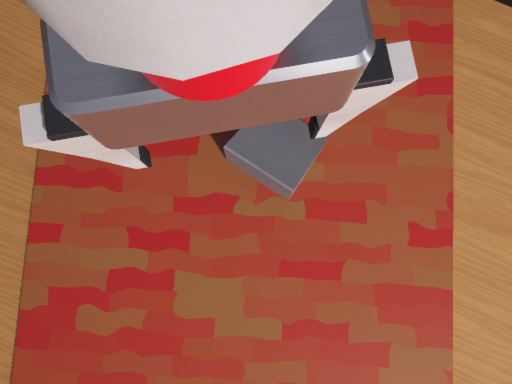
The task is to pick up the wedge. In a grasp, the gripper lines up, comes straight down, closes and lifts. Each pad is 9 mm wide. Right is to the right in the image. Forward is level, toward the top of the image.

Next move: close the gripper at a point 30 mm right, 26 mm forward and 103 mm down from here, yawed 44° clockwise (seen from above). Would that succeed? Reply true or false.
true

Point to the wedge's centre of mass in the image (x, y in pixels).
[272, 154]
